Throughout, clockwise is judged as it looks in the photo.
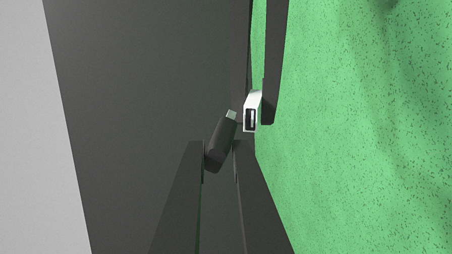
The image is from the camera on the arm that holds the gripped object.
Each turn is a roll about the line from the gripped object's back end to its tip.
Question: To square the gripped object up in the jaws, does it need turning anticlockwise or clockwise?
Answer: anticlockwise
